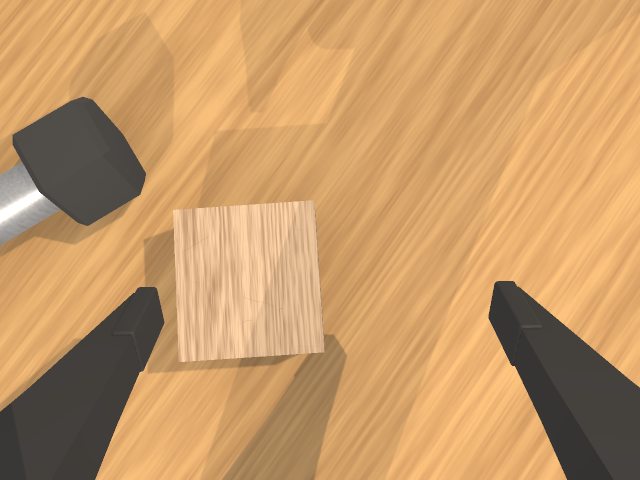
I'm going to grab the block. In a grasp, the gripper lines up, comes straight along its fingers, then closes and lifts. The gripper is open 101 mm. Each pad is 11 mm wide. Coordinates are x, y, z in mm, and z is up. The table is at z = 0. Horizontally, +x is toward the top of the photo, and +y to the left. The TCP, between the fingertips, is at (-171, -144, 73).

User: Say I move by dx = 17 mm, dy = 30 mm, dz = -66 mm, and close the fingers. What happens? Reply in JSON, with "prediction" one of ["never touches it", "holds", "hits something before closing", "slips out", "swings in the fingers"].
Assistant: {"prediction": "holds"}

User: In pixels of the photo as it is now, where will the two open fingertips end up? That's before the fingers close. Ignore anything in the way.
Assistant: (144, 261) and (370, 257)

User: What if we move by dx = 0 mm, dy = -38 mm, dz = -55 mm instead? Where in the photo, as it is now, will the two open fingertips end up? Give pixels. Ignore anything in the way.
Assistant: (294, 301) and (537, 297)

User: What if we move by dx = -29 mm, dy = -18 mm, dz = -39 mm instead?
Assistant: (241, 379) and (507, 375)
